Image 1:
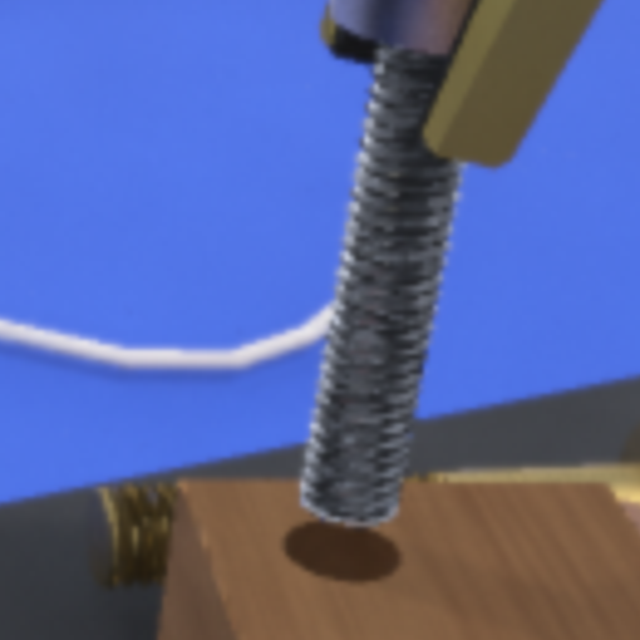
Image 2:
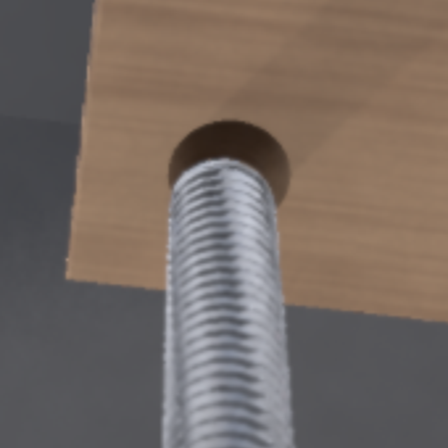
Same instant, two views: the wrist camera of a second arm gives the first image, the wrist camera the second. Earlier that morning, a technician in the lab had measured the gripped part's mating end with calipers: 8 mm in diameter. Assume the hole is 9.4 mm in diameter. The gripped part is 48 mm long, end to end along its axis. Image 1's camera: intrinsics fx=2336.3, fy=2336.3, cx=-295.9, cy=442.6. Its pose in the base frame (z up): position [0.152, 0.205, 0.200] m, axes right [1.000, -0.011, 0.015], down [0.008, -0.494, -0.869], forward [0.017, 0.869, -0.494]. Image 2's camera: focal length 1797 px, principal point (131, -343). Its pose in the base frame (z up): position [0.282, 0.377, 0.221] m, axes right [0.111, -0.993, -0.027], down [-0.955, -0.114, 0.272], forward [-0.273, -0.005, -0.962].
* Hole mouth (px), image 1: (341, 550)
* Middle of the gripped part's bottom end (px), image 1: (347, 504)
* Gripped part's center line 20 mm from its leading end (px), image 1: (388, 279)
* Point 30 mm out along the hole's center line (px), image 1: (401, 211)
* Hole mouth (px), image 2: (229, 174)
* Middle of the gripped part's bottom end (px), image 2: (222, 202)
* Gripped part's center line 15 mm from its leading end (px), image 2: (225, 327)
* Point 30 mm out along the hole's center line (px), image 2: (241, 446)
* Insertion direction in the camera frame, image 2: [0.03, -0.27, 0.96]
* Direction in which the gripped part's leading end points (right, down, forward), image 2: [0.03, -0.26, 0.96]
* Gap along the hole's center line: 4.0 mm
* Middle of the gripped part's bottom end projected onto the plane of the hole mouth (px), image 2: (221, 173)
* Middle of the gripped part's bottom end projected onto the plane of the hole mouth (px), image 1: (340, 546)
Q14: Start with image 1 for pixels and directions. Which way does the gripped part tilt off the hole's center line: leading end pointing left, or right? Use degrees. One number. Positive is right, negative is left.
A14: 0
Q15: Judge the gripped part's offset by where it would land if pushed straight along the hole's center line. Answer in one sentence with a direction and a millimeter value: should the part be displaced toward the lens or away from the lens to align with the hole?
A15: It should be displaced 0.6 mm toward the lens.
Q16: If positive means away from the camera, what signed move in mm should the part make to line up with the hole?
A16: -0.6 mm
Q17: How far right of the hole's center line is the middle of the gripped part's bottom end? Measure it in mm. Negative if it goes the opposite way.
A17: -0.2
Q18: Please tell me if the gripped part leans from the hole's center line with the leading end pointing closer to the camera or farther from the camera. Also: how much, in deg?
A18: 1° closer
